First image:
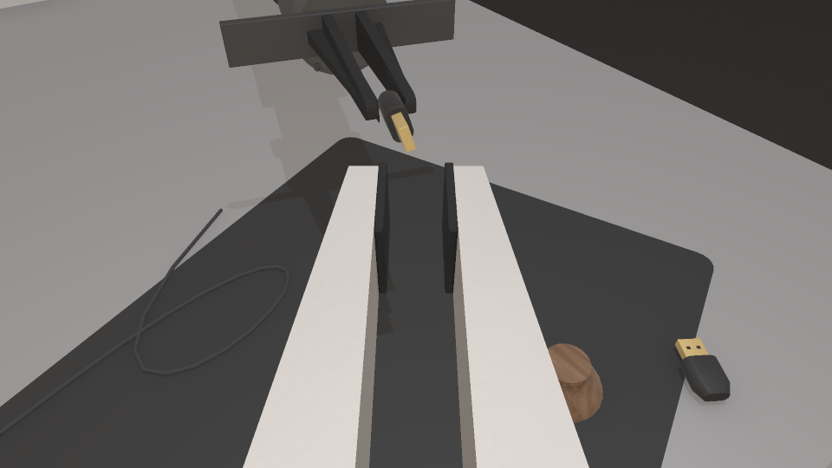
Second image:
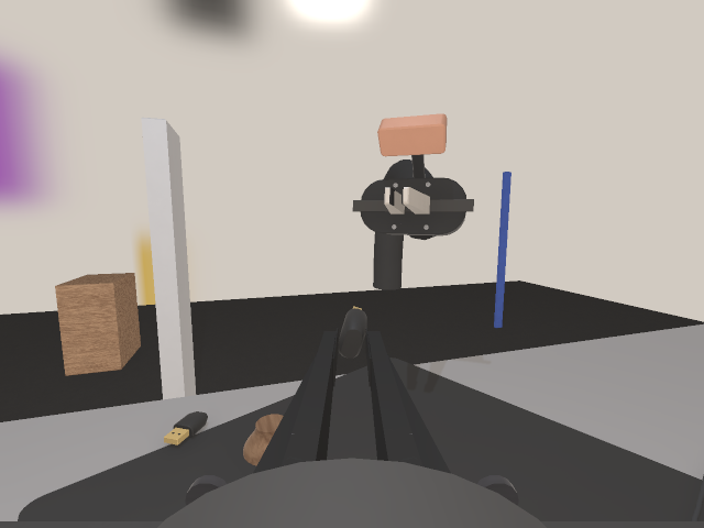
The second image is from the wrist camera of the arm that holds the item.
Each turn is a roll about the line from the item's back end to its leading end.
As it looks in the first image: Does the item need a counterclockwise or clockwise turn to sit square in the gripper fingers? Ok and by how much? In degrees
Clockwise, 17 degrees
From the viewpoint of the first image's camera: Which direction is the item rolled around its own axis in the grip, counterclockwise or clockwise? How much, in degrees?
Counterclockwise, 17 degrees
